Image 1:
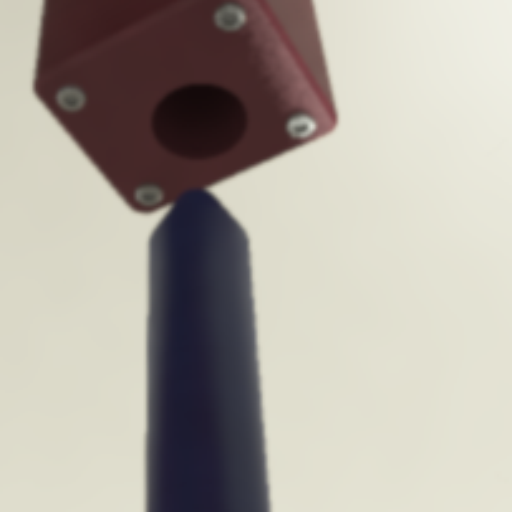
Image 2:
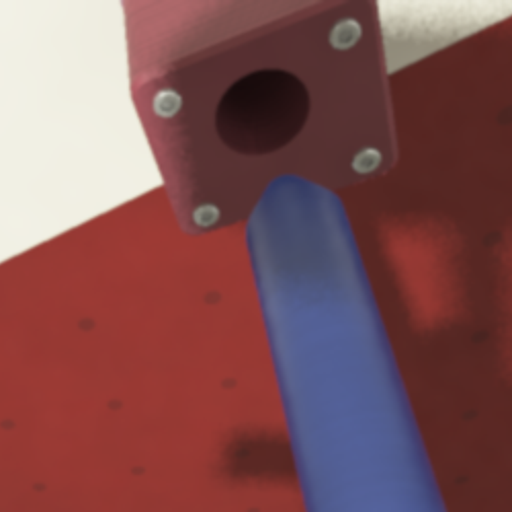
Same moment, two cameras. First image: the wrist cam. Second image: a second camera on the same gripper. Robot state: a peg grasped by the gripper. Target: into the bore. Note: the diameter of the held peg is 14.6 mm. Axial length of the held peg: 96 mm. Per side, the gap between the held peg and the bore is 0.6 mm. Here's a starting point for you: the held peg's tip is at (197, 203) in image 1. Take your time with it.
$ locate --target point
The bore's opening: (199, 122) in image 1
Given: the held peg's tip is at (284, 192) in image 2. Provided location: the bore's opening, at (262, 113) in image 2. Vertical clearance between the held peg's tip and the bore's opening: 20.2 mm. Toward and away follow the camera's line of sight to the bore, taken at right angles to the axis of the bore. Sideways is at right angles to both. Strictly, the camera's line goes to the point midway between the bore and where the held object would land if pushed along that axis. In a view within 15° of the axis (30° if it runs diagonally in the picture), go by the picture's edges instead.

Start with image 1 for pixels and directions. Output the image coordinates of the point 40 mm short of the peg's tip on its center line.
(205, 430)
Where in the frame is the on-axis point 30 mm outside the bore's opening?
(207, 253)
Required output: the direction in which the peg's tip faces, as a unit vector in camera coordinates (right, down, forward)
[0.04, -0.69, 0.72]
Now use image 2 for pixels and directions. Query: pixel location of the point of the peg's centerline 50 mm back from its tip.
(353, 438)
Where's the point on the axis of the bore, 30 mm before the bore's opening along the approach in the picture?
(288, 228)
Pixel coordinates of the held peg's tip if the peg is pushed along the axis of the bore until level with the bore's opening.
(267, 118)
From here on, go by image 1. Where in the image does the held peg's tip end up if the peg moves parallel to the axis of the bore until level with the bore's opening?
(192, 119)
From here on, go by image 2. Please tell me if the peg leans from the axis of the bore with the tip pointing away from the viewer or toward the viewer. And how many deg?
Away, 1 deg
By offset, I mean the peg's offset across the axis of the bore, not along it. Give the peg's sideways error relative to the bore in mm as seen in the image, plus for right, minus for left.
+0.7 mm
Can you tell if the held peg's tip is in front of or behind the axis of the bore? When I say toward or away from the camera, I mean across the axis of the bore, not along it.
Behind
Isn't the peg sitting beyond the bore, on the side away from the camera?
Yes
